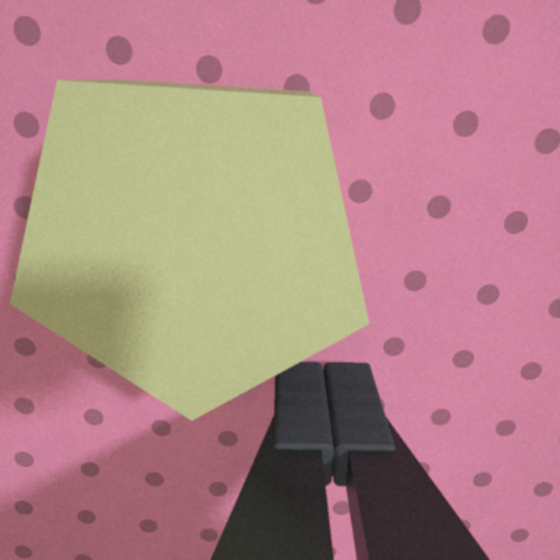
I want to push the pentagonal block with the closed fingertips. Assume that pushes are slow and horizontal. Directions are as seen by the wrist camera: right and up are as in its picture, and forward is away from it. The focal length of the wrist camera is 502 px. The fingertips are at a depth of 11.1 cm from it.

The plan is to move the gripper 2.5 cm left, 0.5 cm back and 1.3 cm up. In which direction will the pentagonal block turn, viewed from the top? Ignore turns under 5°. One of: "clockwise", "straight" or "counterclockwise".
clockwise

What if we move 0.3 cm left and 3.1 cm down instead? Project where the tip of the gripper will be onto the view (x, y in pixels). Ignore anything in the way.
(307, 518)
